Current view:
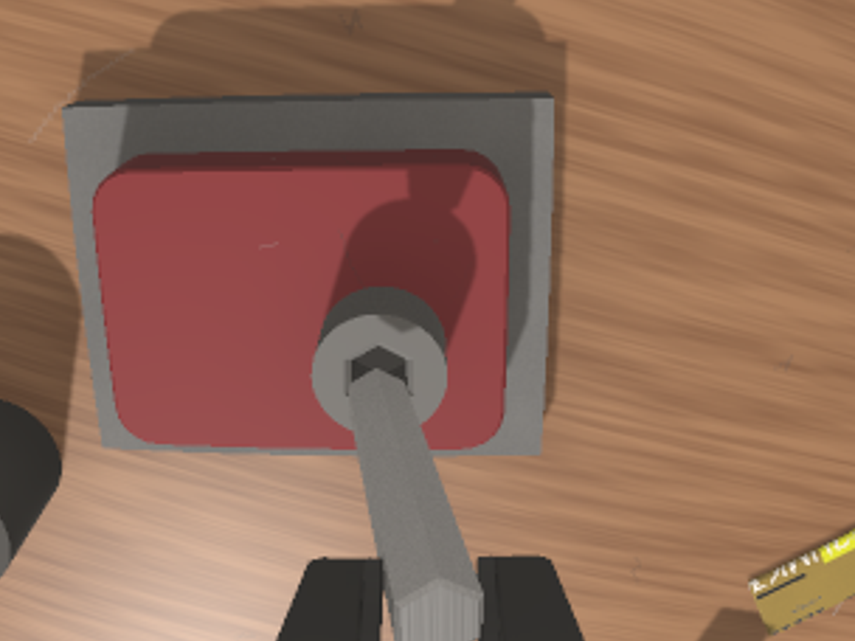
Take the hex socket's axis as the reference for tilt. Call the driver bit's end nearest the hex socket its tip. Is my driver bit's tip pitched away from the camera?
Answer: Yes.
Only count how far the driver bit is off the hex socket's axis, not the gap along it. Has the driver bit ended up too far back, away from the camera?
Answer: No
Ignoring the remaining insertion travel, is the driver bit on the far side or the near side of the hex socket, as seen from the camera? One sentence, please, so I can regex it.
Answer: It is on the near side.
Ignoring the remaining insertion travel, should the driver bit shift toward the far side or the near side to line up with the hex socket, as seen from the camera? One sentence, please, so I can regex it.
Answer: It should shift toward the far side.
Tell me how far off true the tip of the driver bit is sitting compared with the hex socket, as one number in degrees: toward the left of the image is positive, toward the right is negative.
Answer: 7°
